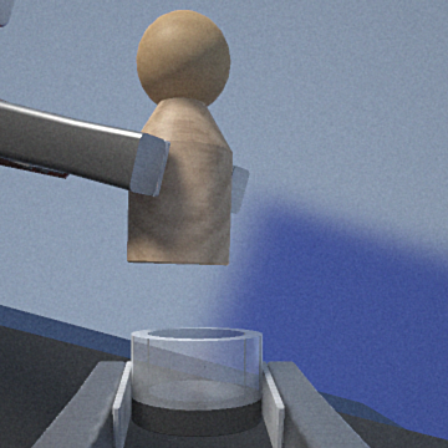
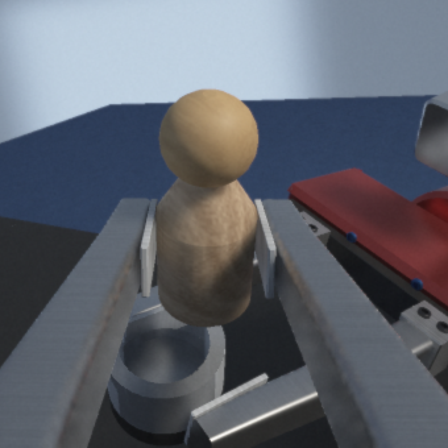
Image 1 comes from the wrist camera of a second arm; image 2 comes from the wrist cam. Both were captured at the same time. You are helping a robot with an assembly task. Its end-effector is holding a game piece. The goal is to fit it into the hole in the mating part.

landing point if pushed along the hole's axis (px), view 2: (203, 334)
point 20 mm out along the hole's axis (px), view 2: (162, 295)
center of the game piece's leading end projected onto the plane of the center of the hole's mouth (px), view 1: (178, 337)
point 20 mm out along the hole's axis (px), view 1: (196, 262)
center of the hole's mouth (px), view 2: (164, 341)
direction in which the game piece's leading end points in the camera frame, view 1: [-0.03, 1.00, 0.07]
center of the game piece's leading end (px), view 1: (178, 264)
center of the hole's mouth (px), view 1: (196, 333)
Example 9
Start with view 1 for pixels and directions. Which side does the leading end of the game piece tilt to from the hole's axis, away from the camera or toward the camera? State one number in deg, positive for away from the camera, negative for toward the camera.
1.7
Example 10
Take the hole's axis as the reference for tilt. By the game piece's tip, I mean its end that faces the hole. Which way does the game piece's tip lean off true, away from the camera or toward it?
Away
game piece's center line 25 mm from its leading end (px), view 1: (180, 166)
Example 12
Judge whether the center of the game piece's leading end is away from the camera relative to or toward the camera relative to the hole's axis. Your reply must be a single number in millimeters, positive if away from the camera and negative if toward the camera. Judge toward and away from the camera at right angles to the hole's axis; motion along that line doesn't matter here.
-11.1
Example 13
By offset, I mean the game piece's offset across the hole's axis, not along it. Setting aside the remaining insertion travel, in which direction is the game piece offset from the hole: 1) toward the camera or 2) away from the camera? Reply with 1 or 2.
1
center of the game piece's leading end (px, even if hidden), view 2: (204, 291)
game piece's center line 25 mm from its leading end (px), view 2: (206, 222)
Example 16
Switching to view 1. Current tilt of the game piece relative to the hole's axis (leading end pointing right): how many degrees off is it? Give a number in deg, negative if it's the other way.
-1.6
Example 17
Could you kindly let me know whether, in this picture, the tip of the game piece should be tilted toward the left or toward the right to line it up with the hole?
The tip should be tilted toward the right.
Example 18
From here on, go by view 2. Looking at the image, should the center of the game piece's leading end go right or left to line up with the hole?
left
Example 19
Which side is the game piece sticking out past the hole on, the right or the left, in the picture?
right
